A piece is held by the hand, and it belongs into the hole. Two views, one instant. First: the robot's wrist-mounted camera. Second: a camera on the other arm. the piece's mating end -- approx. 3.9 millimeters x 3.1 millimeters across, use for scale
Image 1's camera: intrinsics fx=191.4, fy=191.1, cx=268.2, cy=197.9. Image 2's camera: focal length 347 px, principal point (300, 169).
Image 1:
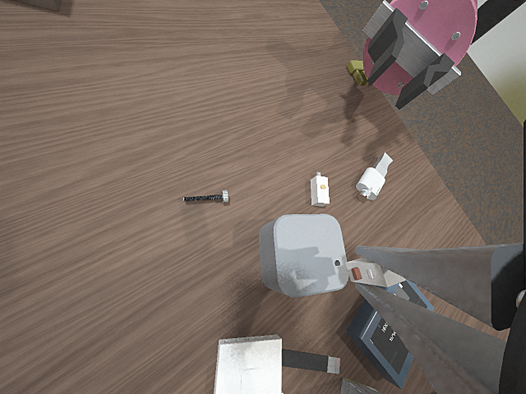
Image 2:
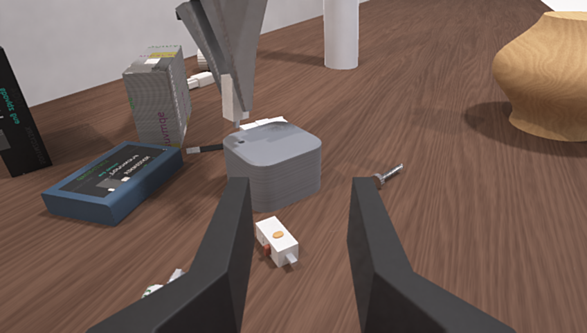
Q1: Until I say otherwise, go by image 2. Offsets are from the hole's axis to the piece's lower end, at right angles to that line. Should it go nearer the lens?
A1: Yes

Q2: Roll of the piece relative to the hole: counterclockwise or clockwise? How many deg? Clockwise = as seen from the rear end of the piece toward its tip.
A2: Can't tell exactly from this view: probably between 1 deg clockwise and 38 deg counterclockwise. I'd look again from closer, or from another side.

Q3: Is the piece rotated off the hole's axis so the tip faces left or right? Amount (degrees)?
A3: 4 deg left

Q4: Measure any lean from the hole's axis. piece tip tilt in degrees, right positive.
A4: -4
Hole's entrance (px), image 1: (337, 263)
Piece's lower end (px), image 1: (349, 269)
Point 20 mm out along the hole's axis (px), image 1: (361, 264)
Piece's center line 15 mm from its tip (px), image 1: (367, 270)
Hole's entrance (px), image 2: (241, 141)
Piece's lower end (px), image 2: (236, 126)
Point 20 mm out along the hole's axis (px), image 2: (238, 110)
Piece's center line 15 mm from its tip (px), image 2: (235, 102)
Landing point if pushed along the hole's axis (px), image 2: (237, 140)
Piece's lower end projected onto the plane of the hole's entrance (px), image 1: (339, 268)
